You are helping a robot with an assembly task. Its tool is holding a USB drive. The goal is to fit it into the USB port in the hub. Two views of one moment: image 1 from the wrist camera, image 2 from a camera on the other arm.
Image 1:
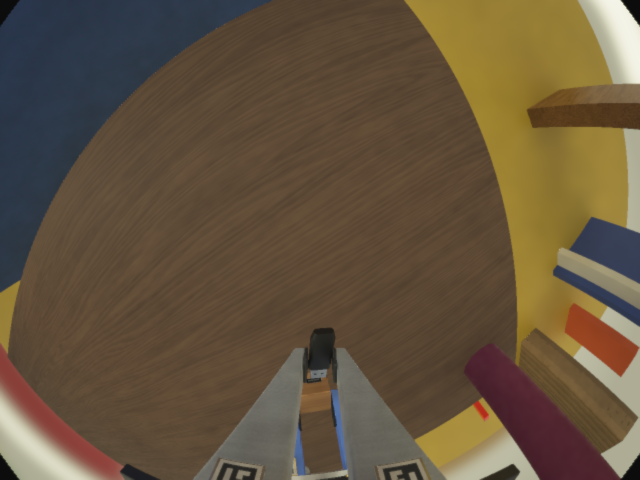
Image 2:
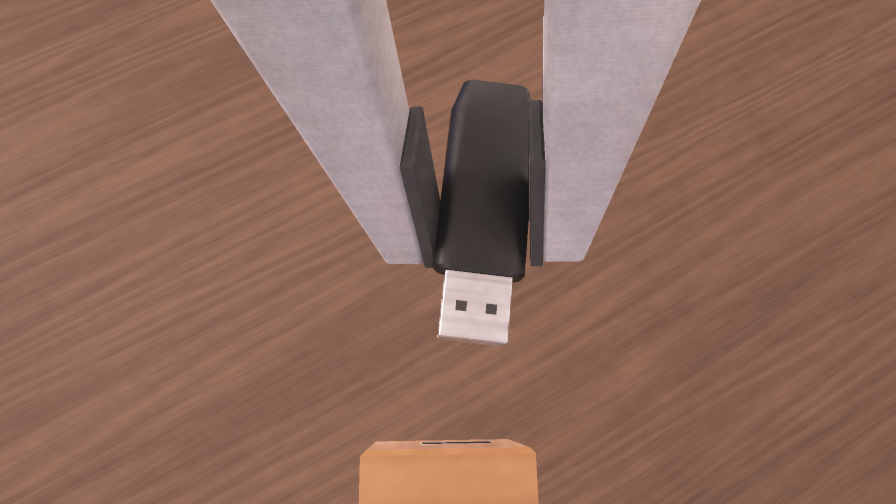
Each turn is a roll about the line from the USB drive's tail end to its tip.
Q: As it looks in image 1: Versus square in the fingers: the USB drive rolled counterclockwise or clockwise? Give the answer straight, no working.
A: Counterclockwise
